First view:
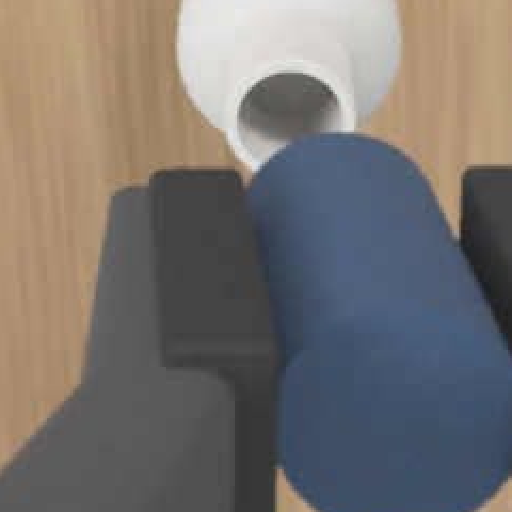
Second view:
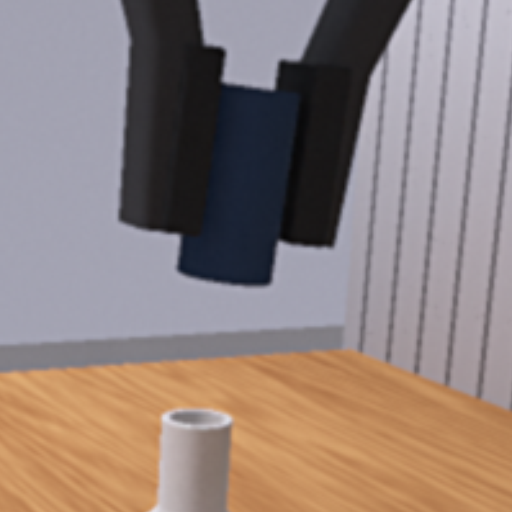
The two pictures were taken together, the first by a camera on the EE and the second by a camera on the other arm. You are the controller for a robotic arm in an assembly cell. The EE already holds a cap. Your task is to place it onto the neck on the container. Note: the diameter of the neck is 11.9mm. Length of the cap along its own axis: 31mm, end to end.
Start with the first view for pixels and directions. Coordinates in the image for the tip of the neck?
[290, 122]
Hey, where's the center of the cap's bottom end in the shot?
[336, 226]
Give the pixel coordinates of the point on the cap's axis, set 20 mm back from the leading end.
[373, 342]
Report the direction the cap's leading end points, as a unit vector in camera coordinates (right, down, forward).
[0.03, -0.29, 0.96]
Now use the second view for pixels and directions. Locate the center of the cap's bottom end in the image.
[223, 277]
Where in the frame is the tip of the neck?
[197, 417]
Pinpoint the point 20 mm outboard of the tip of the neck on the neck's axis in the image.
[203, 301]
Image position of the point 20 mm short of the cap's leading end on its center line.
[241, 156]
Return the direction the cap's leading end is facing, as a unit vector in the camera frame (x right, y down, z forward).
[-0.14, 0.96, 0.22]
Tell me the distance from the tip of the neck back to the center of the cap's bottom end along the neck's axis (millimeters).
23.8
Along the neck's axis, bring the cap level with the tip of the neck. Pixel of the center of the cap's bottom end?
[215, 416]
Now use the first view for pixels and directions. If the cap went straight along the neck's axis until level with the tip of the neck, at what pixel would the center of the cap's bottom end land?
[327, 123]
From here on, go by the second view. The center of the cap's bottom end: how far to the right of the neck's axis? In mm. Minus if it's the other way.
3.1
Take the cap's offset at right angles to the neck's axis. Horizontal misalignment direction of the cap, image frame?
right
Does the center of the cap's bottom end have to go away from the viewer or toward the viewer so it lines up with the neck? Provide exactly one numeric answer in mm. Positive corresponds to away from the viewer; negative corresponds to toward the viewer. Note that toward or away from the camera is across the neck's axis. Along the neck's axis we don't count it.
-1.4
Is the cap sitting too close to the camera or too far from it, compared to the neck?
Too far
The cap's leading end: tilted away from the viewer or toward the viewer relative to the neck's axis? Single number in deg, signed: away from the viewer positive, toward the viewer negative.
-2.3
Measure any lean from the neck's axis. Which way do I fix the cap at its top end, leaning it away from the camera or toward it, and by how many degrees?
Toward the camera, 2.3°
